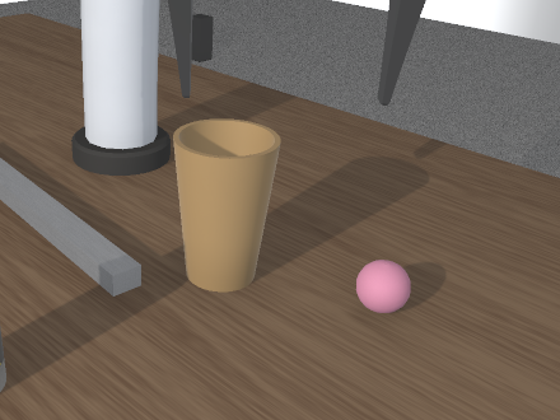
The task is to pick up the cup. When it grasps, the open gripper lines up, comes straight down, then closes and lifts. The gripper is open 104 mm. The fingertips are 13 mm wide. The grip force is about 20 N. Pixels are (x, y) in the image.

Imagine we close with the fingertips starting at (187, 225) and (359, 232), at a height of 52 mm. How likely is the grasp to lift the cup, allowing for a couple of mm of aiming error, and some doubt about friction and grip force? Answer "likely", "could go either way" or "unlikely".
unlikely
